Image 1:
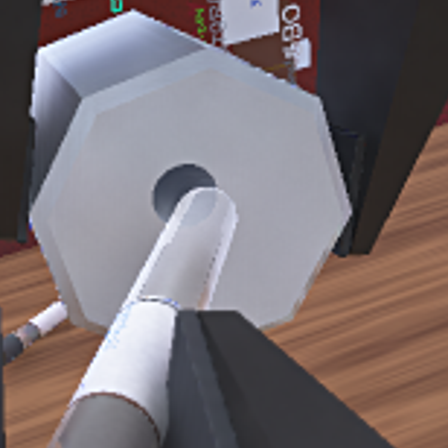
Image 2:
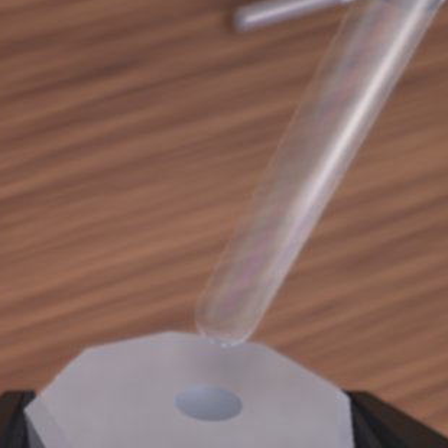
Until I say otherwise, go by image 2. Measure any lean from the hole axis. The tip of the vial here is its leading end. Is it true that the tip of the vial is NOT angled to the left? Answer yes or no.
no

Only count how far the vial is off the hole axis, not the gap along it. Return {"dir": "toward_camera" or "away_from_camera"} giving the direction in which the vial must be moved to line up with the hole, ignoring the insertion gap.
{"dir": "away_from_camera"}

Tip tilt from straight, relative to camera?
6.9° toward the camera.

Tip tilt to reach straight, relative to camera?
6.9° away from the camera.

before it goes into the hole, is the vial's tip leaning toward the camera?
yes
